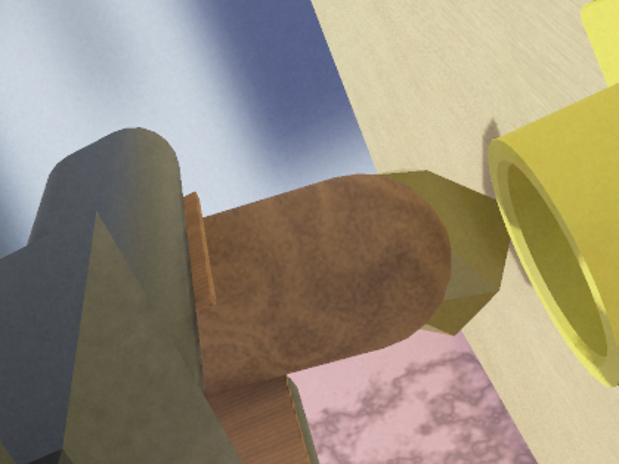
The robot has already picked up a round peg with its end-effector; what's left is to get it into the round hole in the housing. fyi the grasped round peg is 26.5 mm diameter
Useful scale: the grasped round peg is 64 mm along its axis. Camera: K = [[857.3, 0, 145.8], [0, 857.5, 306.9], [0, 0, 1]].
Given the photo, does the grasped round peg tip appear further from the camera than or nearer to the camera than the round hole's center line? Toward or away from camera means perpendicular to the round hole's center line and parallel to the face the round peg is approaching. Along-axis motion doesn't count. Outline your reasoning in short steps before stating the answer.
Tip at (445, 238), round hole at (548, 262)
Gap along the axis ≈ 9.7 mm
Pushed straight in, it lands at (510, 209)
Its miss has a component of 11.5 px further from the camera
Scale that way ≈ 1.46 px/mm
Offset = 11.5 / 1.46 = 7.9 mm
Answer: Further
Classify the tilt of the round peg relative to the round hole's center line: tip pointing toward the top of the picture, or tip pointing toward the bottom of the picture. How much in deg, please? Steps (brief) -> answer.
Tip at (445, 238)
30 mm back along its center line: (247, 294)
If it were straight, that would be at (257, 319)
The difference has a component of 26.6 px toward the top of the picture
At about 6.52 px/mm, that's 26.6 / 6.52 = 4.1 mm
Its tail end leans asin(4.1 / 30) = 8° that way, so its tip points toward the bottom of the picture
Answer: Down, 8 deg
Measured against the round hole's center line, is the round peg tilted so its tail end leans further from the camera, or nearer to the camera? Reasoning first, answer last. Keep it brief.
If it were straight, the round peg would be seen about 84° from end-on
It's seen about 80° from end-on
Its tail end leans 84 - 80 = 4° nearer to the camera, so its tip points further from the camera
Answer: Nearer
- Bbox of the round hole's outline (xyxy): [500, 166, 602, 359]
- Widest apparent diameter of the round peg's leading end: 36 px
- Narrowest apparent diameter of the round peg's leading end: 7 px
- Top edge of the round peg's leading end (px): (440, 220)
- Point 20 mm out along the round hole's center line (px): (406, 322)
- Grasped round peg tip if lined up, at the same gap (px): (478, 292)
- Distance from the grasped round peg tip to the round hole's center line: 11.8 mm
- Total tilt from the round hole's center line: 9 deg
